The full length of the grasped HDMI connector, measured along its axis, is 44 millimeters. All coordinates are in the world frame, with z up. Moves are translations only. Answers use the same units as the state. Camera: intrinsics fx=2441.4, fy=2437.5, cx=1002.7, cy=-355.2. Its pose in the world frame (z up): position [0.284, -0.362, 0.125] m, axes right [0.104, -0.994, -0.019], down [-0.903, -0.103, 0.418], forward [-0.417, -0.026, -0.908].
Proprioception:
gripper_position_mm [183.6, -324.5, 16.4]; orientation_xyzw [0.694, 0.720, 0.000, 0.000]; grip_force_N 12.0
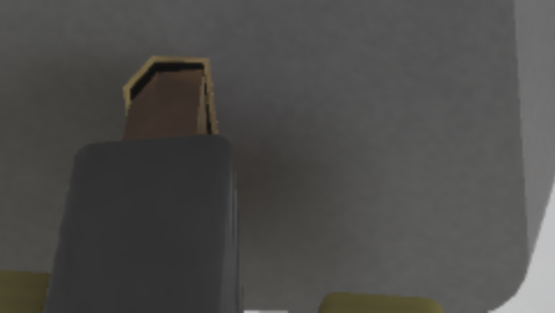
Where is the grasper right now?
[183.6, -324.5, 16.4]

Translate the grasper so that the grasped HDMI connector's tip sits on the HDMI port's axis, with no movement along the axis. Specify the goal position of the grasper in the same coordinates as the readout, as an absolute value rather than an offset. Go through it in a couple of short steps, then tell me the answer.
Now at [183.6, -324.5, 16.4]
Move by [0.0, 0.1, 0.0]
x: 183.6 + 0.0 = 183.6
y: -324.5 + 0.1 = -324.4
z: 16.4 + 0.0 = 16.4
So: [183.6, -324.4, 16.4]
